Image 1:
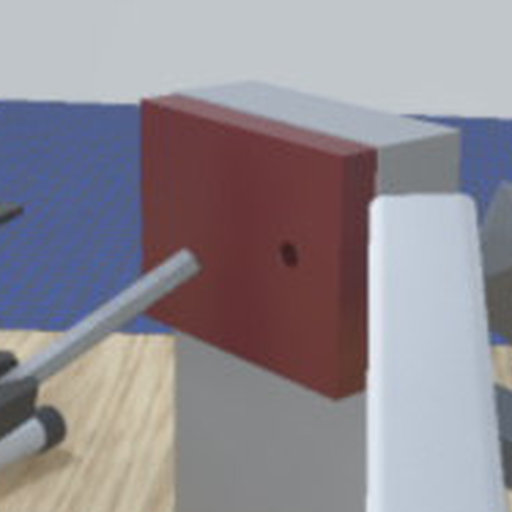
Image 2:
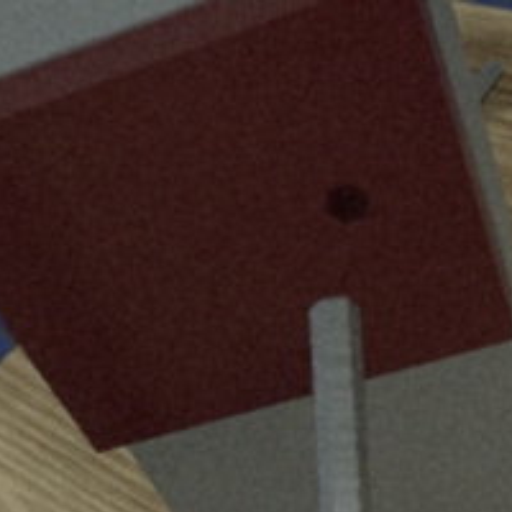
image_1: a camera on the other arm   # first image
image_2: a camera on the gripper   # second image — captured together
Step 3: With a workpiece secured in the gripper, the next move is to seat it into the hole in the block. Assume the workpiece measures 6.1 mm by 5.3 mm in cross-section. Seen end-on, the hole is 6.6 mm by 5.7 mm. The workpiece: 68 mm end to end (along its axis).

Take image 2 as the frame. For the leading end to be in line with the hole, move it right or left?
right

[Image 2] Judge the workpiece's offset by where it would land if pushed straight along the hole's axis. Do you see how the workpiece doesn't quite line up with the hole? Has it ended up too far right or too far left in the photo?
It's ended up too far left.

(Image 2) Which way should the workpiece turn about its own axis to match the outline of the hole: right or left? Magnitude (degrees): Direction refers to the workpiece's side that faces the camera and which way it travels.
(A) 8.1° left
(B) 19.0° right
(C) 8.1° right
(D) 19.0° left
D

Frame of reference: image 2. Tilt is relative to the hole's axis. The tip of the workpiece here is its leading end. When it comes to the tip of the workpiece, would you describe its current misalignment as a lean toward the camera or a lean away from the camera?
Toward

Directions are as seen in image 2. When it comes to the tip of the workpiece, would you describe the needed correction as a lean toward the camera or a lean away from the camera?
Away

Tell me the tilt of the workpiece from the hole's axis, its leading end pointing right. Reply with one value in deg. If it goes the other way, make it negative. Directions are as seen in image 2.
-3.3

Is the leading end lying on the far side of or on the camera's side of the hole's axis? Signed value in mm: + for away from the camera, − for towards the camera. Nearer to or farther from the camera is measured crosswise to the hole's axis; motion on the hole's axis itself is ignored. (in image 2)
-4.4

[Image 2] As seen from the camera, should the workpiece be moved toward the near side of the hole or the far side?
far
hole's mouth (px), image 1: [287, 256]
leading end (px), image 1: [191, 259]
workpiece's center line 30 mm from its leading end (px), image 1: [75, 342]
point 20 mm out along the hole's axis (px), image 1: [218, 274]
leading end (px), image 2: [334, 306]
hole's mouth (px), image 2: [348, 206]
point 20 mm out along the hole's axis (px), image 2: [348, 299]
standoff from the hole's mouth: 26.9 mm
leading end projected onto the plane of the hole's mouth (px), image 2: [335, 177]
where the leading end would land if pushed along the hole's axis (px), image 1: [287, 236]
